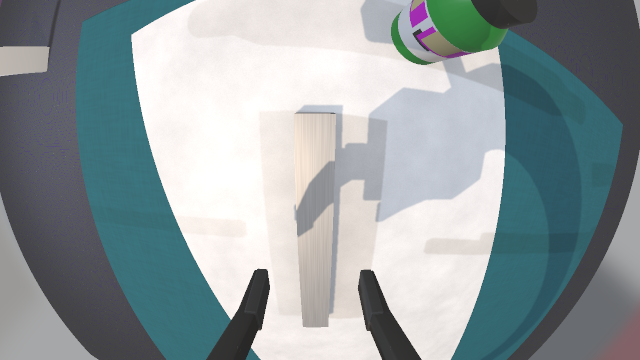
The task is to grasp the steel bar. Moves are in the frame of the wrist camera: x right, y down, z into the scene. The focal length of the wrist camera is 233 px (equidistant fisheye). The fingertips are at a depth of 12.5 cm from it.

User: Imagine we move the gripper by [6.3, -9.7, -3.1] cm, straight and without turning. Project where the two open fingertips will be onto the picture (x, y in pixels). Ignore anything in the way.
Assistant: [397, 90] and [485, 104]

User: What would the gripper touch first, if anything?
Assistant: Nothing

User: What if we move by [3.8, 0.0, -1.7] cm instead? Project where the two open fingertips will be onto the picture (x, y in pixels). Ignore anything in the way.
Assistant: [337, 293] and [431, 285]

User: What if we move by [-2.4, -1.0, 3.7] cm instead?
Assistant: [247, 243] and [318, 246]
